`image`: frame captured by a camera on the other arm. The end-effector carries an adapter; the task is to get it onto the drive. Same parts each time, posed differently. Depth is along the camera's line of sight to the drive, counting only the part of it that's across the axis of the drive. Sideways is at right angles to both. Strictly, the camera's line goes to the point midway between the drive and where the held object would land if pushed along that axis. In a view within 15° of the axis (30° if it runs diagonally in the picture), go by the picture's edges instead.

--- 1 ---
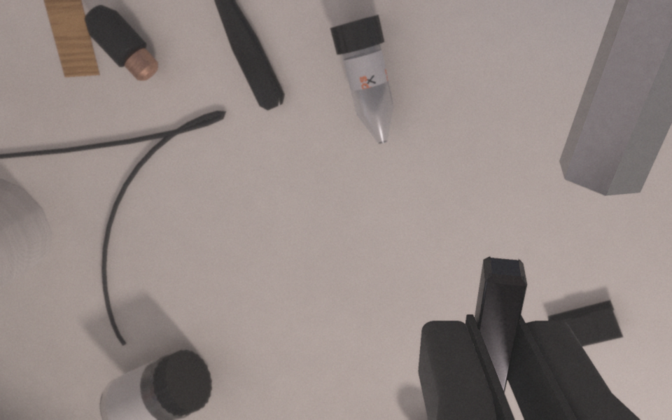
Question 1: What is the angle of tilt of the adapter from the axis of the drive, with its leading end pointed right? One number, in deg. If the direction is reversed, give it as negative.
-6
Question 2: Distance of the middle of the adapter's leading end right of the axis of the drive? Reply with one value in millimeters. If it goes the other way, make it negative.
11.0
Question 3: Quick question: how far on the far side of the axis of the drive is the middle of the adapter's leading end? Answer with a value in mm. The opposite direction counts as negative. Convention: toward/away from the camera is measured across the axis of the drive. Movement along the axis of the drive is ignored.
25.3
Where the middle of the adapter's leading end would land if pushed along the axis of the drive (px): (590, 205)
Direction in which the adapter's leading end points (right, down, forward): [-0.09, 0.84, 0.53]

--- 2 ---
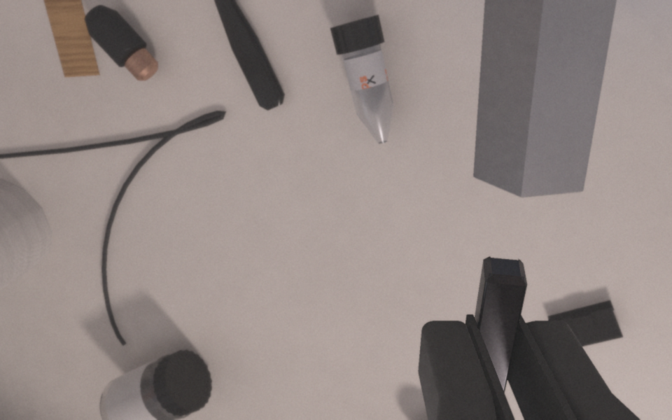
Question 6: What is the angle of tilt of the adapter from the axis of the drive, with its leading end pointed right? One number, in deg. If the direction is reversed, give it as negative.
3
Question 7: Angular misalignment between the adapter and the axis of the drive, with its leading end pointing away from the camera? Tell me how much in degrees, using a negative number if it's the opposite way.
-1
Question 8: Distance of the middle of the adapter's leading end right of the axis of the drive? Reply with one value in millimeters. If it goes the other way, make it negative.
1.0
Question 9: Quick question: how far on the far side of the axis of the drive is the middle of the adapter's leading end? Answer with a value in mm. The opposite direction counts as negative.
-7.8
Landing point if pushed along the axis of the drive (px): (506, 298)
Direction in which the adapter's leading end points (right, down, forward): [0.06, 0.88, 0.48]

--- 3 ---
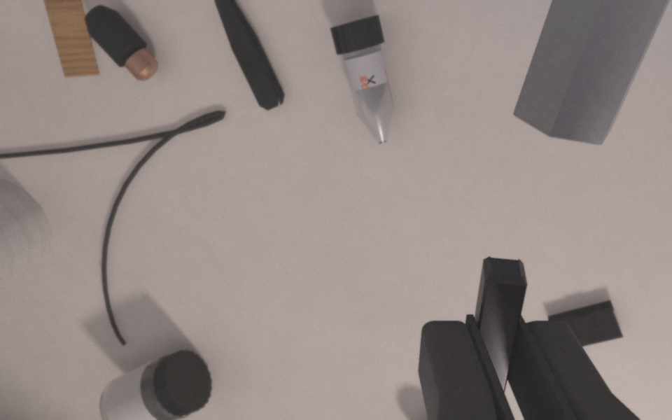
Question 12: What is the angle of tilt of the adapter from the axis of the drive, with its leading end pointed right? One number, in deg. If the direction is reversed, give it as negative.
-9
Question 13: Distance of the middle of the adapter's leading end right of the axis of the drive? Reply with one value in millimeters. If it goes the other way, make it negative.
3.9
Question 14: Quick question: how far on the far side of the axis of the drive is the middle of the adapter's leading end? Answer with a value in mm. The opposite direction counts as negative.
8.2
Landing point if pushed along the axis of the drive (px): (536, 244)
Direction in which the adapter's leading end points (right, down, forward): [-0.14, 0.84, 0.53]

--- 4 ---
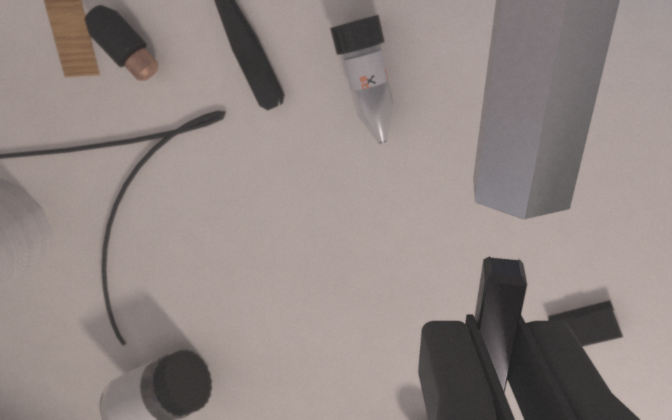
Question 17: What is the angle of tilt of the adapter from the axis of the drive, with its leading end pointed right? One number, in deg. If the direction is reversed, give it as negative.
0
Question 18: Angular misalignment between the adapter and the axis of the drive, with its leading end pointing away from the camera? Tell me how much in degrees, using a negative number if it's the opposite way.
0
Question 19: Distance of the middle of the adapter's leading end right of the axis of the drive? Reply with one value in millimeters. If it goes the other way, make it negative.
0.0
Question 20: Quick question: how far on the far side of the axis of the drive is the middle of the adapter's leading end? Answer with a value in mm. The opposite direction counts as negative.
0.0
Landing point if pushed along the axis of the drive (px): (505, 266)
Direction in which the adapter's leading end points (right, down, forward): [0.02, 0.86, 0.51]

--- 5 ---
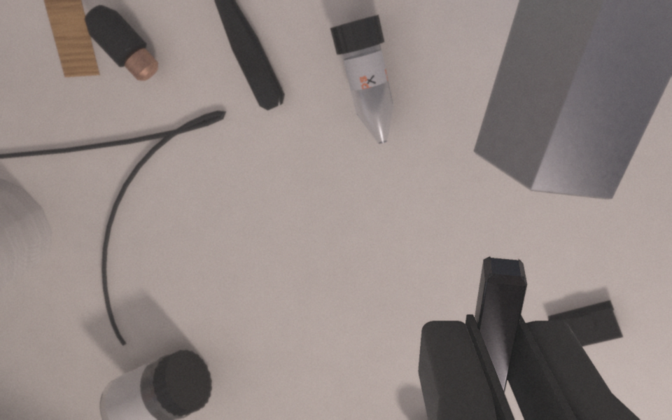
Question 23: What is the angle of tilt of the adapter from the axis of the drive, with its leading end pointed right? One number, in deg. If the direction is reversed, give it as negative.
-9
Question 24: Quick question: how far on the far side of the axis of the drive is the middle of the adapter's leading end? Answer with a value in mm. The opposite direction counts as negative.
-22.2
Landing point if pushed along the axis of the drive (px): (503, 371)
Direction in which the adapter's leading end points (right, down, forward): [-0.13, 0.83, 0.54]

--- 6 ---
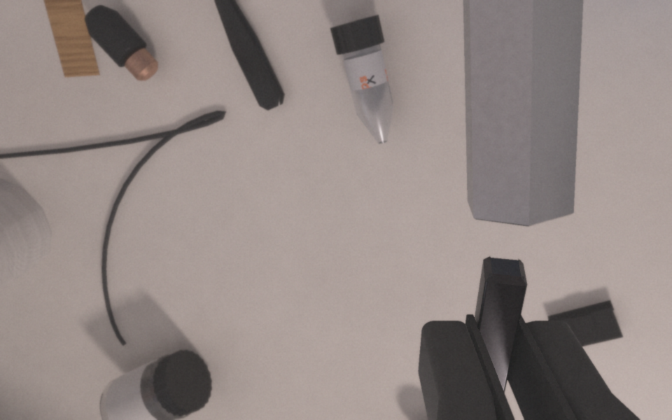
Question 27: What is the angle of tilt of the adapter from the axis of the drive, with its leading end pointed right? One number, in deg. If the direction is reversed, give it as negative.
9
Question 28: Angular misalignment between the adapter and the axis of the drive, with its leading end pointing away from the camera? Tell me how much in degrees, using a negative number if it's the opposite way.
-10
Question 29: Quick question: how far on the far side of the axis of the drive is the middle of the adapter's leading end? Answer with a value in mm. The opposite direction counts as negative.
-4.5
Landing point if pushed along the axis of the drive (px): (503, 283)
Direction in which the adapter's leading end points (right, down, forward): [0.10, 0.94, 0.32]

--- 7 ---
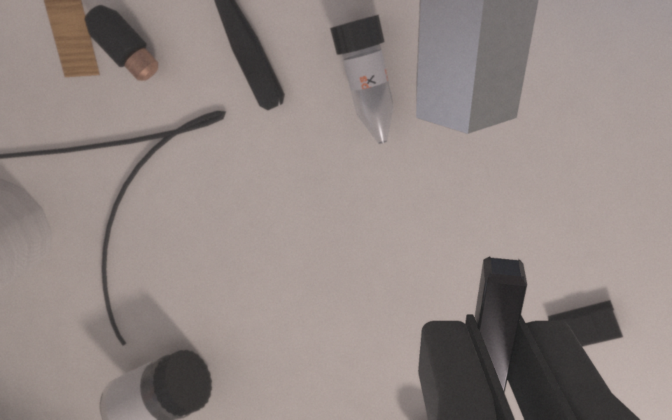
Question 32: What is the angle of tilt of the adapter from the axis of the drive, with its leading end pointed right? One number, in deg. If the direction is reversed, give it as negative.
-1
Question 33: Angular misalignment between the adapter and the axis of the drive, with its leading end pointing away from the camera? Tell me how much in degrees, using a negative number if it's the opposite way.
11
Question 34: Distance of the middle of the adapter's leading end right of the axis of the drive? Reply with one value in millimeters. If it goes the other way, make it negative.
-9.0
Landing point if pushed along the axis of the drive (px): (446, 263)
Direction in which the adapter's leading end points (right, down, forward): [0.07, 0.74, 0.67]

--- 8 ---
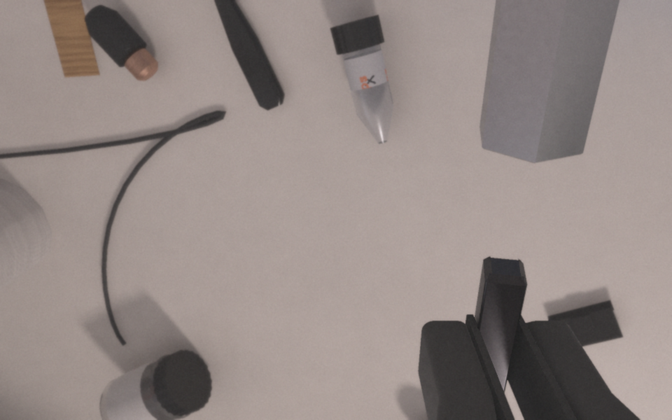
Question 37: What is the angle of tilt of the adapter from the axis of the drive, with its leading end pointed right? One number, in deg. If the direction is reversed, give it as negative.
0
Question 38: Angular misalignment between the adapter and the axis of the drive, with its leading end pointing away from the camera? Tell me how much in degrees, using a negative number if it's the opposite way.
0
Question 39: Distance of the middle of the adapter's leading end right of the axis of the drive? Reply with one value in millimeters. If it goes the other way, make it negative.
0.0
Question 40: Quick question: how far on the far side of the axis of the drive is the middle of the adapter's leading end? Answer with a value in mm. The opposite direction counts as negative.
0.0
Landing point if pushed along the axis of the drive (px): (505, 266)
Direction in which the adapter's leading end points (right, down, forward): [0.02, 0.86, 0.51]
